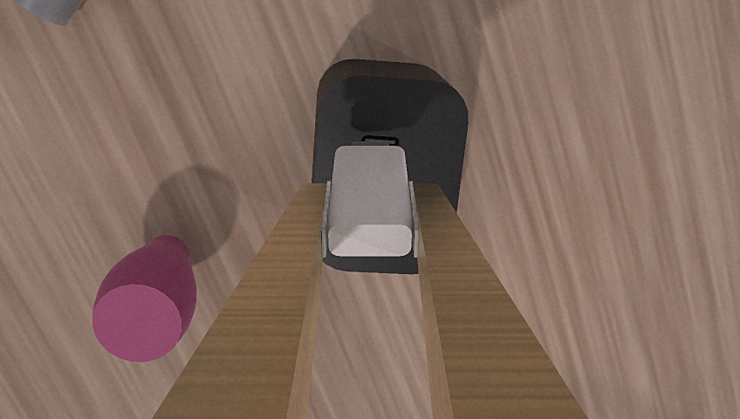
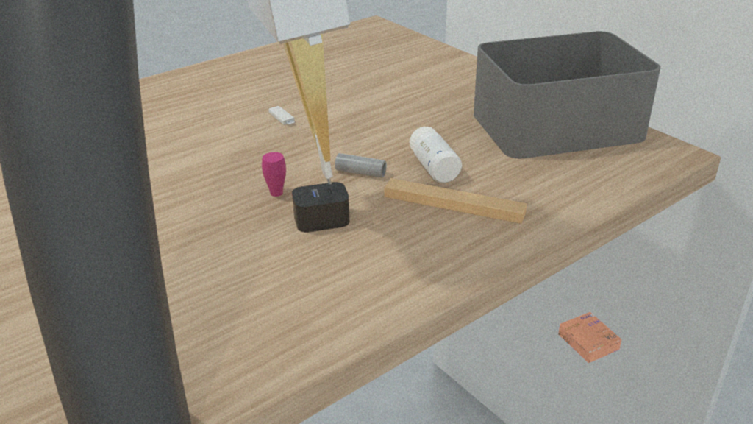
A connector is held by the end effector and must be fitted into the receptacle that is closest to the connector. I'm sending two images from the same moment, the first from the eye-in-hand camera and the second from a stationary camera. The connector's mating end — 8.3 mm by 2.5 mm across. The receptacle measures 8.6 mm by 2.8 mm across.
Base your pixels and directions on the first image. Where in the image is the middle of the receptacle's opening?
(380, 142)

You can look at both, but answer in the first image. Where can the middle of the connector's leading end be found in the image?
(369, 146)

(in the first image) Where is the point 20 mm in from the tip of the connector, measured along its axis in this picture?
(369, 184)

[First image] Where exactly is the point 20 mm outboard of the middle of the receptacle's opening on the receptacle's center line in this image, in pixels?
(390, 167)

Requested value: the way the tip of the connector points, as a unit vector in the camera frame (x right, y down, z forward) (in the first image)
[0.00, -0.43, 0.90]

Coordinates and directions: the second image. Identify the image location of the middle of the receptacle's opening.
(329, 191)

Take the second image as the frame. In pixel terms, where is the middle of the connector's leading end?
(329, 182)

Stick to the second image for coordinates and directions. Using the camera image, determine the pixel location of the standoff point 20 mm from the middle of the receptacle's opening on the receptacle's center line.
(328, 170)

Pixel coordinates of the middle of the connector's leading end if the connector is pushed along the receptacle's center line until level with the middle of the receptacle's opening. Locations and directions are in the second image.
(329, 189)

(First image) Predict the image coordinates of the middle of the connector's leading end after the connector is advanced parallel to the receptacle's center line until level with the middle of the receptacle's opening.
(367, 138)

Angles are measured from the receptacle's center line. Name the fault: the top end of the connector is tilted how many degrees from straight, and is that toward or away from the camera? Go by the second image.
3 degrees away from the camera

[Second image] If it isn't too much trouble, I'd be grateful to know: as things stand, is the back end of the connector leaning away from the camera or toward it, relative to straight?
Away

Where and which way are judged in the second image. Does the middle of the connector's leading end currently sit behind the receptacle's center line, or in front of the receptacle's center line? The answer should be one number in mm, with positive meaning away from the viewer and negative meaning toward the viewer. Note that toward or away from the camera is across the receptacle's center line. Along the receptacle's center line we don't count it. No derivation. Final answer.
+3.0

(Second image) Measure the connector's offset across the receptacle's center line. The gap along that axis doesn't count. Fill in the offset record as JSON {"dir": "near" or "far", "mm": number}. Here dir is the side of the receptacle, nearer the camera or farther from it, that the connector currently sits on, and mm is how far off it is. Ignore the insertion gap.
{"dir": "far", "mm": 3.0}

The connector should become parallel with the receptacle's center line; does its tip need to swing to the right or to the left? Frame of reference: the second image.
left

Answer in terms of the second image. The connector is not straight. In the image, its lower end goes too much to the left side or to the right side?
right

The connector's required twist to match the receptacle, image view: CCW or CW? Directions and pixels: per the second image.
CW

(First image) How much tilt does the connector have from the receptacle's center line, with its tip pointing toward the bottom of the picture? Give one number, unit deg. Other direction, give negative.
-6
